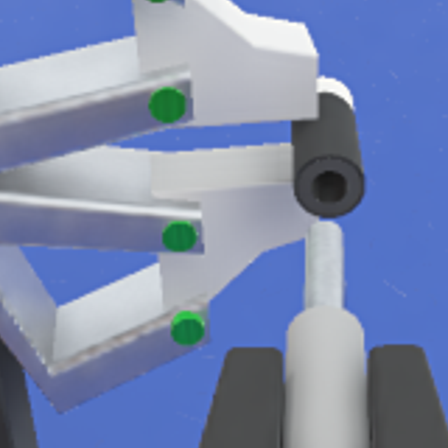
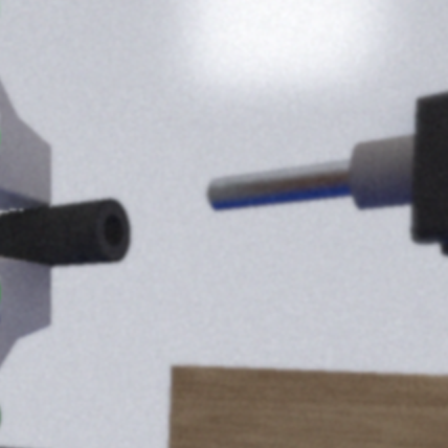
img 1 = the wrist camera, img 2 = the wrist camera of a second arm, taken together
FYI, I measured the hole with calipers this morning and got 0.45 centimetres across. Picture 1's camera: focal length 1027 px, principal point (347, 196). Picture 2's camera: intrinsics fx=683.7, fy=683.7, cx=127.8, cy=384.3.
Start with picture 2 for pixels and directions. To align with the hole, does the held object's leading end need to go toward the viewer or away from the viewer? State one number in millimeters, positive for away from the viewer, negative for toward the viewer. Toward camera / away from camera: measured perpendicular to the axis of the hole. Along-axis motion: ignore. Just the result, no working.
1
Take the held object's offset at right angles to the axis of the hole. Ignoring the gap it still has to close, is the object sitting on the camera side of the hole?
Yes
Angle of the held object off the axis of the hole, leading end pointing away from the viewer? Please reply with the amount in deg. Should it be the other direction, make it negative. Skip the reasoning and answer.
2
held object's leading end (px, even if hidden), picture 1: (324, 234)
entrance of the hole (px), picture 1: (329, 187)
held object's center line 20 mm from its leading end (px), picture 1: (325, 350)
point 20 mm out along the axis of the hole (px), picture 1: (338, 278)
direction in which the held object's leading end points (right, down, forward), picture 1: [-0.02, -0.49, 0.87]
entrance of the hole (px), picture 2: (113, 230)
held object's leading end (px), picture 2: (211, 195)
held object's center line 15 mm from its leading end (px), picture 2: (332, 180)
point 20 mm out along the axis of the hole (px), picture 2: (248, 217)
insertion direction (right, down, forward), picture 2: [-0.83, -0.05, 0.56]
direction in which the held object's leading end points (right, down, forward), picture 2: [-0.80, -0.05, 0.59]
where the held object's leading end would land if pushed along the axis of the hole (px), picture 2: (108, 208)
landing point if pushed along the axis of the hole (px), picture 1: (319, 166)
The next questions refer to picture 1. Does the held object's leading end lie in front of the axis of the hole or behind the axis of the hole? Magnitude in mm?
3 mm in front
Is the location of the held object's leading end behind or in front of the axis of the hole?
in front
